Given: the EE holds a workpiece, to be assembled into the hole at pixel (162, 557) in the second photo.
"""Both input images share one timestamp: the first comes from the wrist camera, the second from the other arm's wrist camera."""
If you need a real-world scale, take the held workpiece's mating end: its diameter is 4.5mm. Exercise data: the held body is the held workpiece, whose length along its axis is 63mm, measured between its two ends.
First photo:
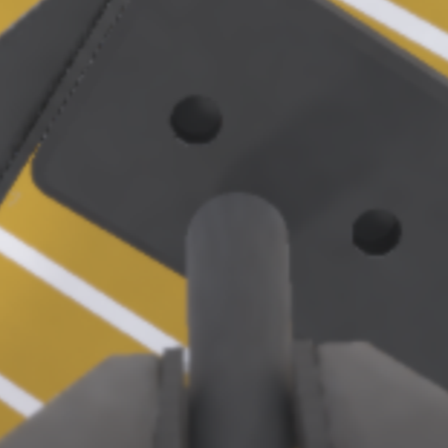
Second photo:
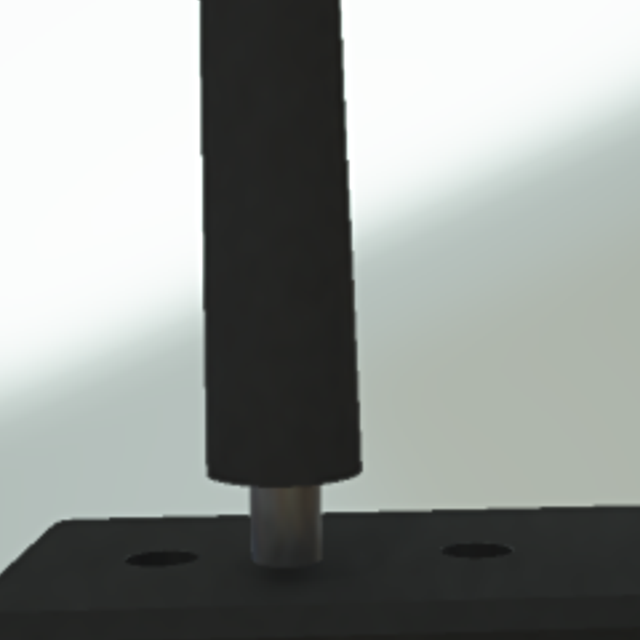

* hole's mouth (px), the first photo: (196, 121)
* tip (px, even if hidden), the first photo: (237, 223)
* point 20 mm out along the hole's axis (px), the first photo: (193, 167)
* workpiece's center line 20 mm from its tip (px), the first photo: (238, 292)
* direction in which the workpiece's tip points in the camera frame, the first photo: [-0.04, -0.31, 0.95]
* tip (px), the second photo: (287, 559)
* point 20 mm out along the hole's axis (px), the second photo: (143, 257)
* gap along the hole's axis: 1.1 mm
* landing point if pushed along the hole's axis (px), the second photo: (287, 576)
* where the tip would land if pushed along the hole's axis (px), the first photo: (236, 220)

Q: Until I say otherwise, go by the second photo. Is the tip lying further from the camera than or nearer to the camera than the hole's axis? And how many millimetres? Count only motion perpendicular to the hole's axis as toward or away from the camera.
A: nearer, 7.3 mm

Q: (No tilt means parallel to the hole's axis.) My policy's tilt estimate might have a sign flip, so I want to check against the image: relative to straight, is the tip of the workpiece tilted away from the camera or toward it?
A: The tip is tilted away from the camera.

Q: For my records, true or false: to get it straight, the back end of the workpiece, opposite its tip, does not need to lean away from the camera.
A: False

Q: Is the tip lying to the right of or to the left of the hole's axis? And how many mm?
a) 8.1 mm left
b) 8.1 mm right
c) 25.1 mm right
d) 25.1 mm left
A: b

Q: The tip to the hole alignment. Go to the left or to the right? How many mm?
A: left, 8.1 mm

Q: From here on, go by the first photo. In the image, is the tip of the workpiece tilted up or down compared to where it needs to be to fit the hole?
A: up

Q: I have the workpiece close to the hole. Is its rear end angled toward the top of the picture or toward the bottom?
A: Bottom
